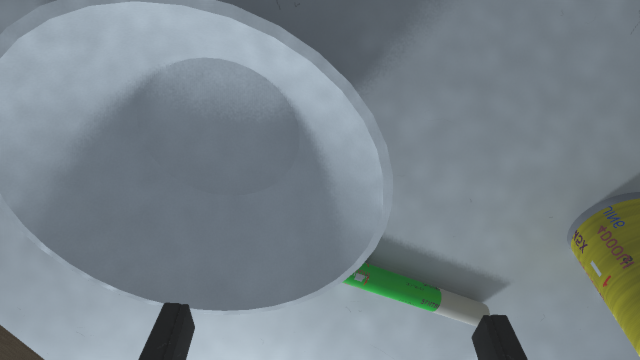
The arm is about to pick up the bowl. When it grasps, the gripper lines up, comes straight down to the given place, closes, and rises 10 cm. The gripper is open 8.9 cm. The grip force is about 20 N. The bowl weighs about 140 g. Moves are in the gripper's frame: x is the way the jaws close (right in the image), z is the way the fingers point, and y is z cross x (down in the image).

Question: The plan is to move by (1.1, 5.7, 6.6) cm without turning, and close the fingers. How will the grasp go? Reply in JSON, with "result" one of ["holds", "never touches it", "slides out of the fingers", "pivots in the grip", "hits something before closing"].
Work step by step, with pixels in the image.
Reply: Open fingertips: (263, 264) and (428, 270)
Their height above the table: 2.6 cm
Way in: a finger hits the bowl at (253, 310).
Answer: {"result": "hits something before closing"}
